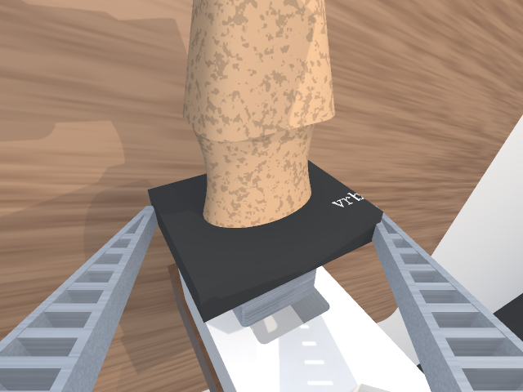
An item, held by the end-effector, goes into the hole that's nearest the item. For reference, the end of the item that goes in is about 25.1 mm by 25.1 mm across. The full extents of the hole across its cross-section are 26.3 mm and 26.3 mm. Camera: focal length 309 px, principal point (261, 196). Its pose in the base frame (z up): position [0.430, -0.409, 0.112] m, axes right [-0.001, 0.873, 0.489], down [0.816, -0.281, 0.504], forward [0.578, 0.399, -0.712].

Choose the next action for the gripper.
Move the item 5.5 mm to the right. Then slide it straight in.
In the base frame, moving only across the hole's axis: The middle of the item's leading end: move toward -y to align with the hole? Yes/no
No
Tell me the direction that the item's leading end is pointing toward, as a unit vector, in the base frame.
[1.00, 0.00, 0.00]
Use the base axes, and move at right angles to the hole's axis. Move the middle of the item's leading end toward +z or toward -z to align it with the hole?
+z
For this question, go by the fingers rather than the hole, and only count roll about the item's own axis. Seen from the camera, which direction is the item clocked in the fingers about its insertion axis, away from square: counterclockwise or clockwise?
counterclockwise
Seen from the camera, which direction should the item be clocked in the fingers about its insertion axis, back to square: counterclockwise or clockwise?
clockwise
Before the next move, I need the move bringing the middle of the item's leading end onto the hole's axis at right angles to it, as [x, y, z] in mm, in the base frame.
[0.0, 4.9, 2.6]
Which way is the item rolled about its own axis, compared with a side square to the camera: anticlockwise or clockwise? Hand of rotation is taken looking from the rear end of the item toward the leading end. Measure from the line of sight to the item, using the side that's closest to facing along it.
Anticlockwise
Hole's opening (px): (276, 294)
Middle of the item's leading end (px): (259, 286)
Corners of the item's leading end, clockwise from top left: (216, 277), (270, 254), (305, 296), (246, 328)
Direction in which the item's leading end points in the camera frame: [0.00, 0.82, 0.58]
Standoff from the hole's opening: 4.3 mm
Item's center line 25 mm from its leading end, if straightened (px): (259, 229)
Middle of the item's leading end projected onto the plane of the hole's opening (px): (260, 295)
